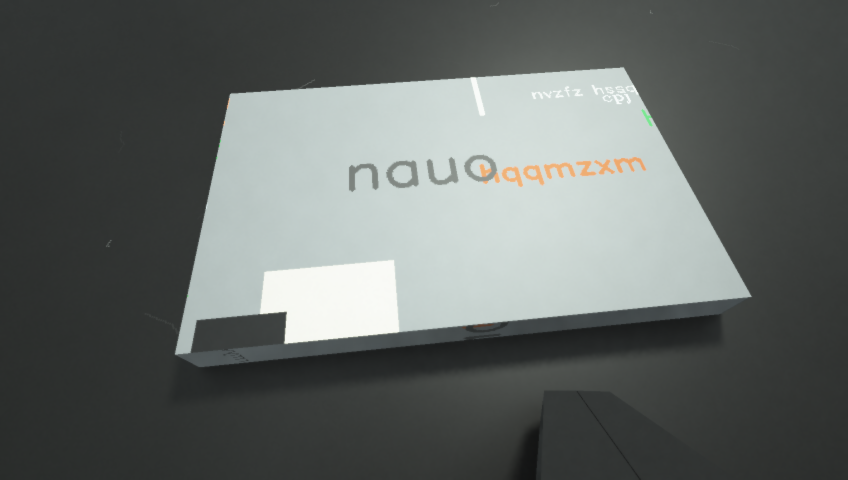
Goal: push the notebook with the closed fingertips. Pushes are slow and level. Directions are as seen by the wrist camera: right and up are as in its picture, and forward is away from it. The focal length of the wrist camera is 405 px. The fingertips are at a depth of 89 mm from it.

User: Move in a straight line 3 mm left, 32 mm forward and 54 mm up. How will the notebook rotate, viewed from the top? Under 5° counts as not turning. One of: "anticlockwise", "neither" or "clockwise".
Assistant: anticlockwise
